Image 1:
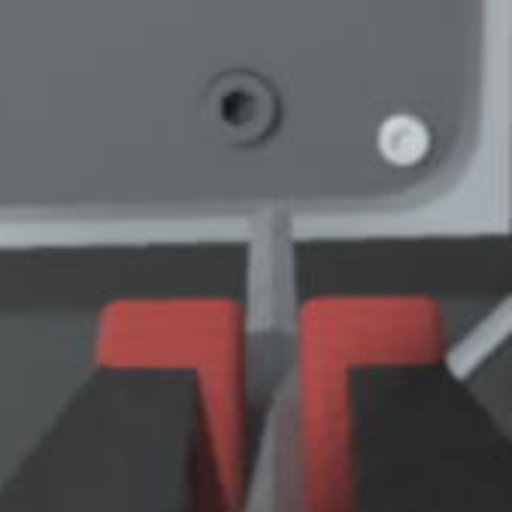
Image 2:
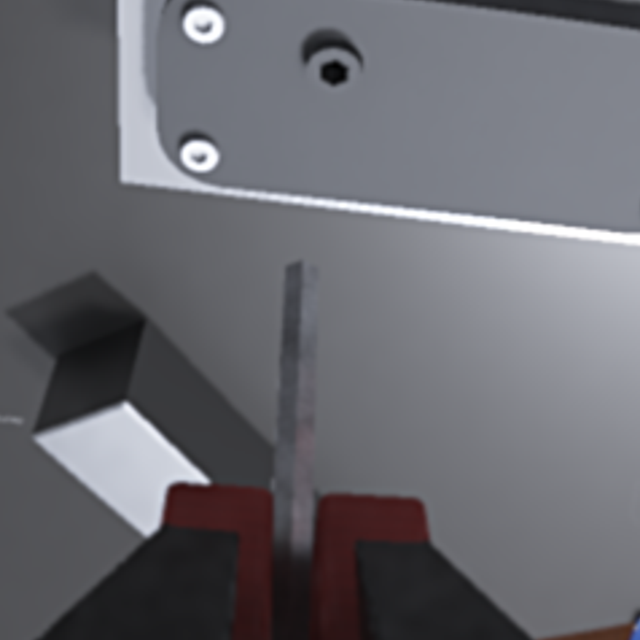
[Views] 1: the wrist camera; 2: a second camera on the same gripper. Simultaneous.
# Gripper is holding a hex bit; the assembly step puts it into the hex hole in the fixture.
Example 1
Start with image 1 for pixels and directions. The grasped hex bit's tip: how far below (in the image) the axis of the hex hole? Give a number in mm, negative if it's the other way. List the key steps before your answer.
Tip at (271, 227), hex hole at (238, 108)
Gap along the axis ≈ 32.6 mm
Pushed straight in, it lands at (248, 109)
Its miss has a component of 1.6 px toward the bottom of the picture
Scale that way ≈ 11.06 px/mm
Offset = 1.6 / 11.06 = 0.1 mm
=> +0.1
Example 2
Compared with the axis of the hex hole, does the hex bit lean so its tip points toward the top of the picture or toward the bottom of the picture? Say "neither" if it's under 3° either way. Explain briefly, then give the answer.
Tip at (271, 227)
30 mm back along its center line: (272, 408)
If it were straight, that would be at (305, 408)
The difference has a component of 0.9 px toward the top of the picture
At about 18.03 px/mm, that's 0.9 / 18.03 = 0.0 mm
Its tail end leans asin(0.0 / 30) = 0° that way
=> neither
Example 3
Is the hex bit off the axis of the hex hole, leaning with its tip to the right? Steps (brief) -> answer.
Tip at (271, 227)
30 mm back along its center line: (272, 408)
If it were straight, that would be at (305, 408)
The difference has a component of 33.2 px to the left
At about 19.02 px/mm, that's 33.2 / 19.02 = 1.7 mm
Its tail end leans asin(1.7 / 30) = 3° that way, so its tip points to the right
=> yes
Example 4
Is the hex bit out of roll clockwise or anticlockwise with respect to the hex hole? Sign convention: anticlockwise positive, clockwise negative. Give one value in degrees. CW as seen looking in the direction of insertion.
0
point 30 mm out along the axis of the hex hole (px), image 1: (256, 213)
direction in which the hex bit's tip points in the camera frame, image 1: [-0.02, -0.15, 0.99]
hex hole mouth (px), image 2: (334, 73)
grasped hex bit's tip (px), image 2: (301, 272)
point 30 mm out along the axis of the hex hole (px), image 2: (313, 254)
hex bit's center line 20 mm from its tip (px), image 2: (294, 456)
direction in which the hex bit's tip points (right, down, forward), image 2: [0.03, -0.63, 0.78]
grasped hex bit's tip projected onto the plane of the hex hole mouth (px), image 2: (326, 70)
